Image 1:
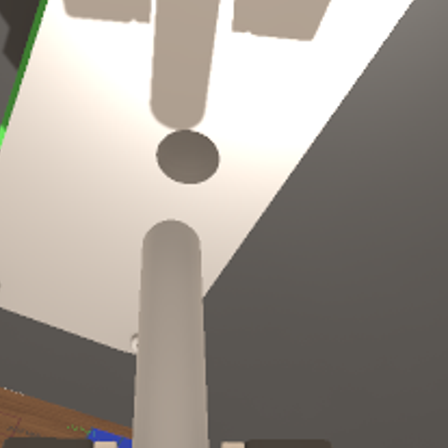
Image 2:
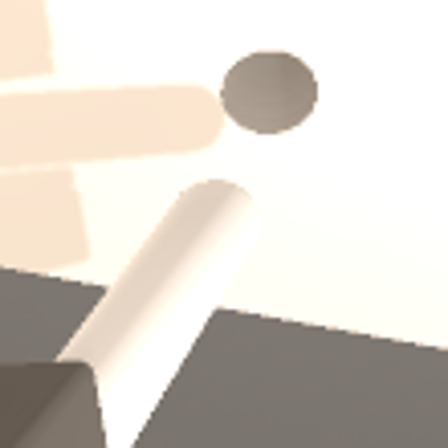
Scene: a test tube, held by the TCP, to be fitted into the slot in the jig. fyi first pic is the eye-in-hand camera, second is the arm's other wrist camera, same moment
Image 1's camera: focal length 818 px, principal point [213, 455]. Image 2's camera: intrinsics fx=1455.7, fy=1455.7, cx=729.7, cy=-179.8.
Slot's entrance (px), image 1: [187, 157]
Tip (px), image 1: [171, 243]
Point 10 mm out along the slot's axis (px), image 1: [183, 197]
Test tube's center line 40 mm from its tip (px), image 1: [170, 430]
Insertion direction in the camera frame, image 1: [0.06, -0.84, 0.55]
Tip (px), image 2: [219, 215]
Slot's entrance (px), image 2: [269, 92]
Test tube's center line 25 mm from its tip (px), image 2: [118, 364]
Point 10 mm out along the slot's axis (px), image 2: [261, 136]
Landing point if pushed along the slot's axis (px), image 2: [244, 101]
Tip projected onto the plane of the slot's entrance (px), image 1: [184, 142]
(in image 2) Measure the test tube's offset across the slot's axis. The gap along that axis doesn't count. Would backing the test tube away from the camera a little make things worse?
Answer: Yes
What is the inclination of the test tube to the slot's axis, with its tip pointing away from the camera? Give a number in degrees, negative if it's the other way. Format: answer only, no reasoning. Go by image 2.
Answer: 1.2
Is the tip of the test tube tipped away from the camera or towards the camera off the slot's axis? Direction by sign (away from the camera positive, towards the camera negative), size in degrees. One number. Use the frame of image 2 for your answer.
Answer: 1.2
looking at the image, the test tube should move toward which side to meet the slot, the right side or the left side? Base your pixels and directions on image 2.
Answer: the right side
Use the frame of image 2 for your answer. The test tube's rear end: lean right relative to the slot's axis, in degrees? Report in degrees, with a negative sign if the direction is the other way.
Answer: -12.0
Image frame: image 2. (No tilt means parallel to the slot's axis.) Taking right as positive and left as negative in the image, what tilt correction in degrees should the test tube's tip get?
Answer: -12.0°
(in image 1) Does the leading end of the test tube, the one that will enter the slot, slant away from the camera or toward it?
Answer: away
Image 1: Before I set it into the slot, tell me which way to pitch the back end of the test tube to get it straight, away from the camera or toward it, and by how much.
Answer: Away from the camera by 11.5°
